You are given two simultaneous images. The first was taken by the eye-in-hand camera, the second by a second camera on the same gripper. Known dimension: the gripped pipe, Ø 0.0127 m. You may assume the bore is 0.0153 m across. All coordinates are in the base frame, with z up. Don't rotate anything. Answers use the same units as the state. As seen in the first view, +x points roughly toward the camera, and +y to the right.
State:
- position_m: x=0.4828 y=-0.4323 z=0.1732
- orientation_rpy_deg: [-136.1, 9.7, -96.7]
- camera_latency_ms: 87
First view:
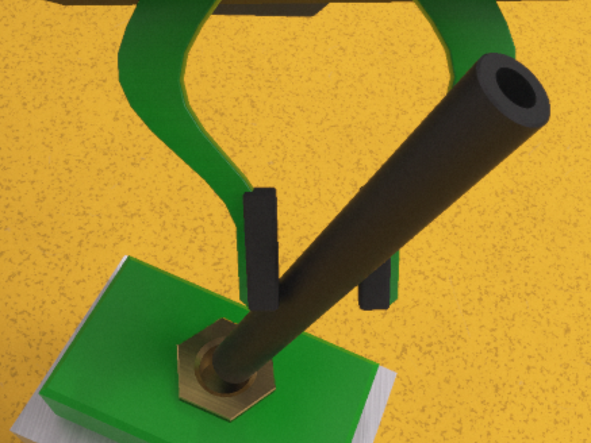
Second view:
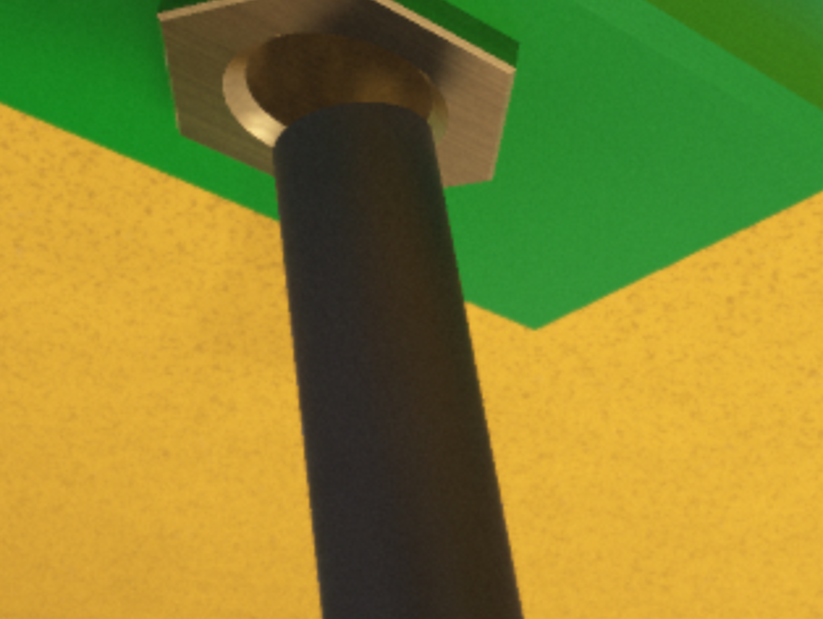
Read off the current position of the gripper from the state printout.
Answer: x=0.4828 y=-0.4323 z=0.1732

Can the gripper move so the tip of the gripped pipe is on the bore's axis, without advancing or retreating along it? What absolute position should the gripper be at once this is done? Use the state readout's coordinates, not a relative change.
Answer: x=0.4828 y=-0.4343 z=0.1732
